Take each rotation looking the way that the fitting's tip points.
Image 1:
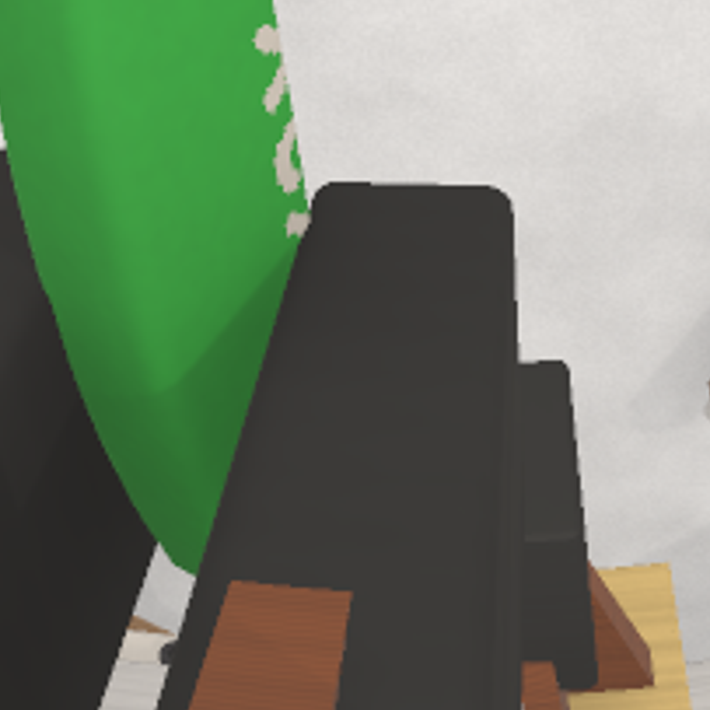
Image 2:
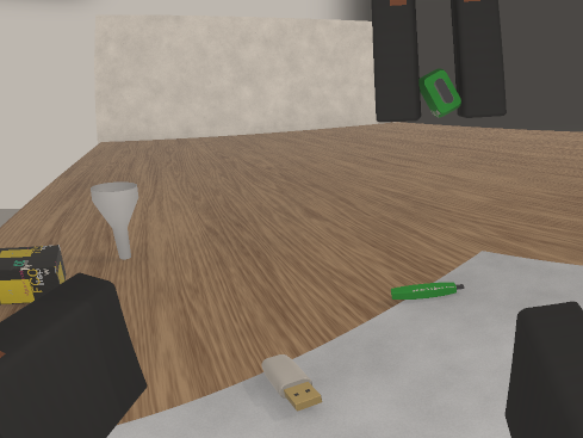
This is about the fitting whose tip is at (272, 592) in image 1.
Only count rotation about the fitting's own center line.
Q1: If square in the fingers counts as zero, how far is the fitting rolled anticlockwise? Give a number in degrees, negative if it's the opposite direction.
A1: -26
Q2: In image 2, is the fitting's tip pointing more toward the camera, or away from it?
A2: toward
